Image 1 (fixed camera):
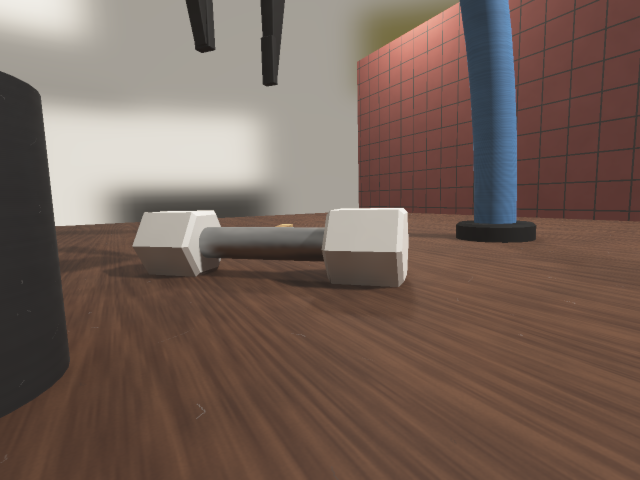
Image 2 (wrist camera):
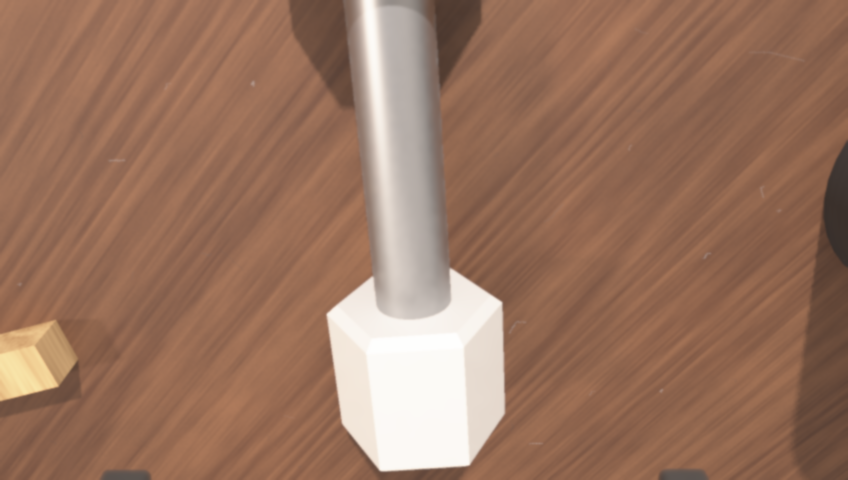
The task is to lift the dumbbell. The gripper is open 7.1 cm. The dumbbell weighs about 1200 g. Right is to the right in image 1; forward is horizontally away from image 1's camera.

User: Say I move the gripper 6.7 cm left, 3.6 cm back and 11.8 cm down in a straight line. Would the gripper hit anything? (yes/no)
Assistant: yes
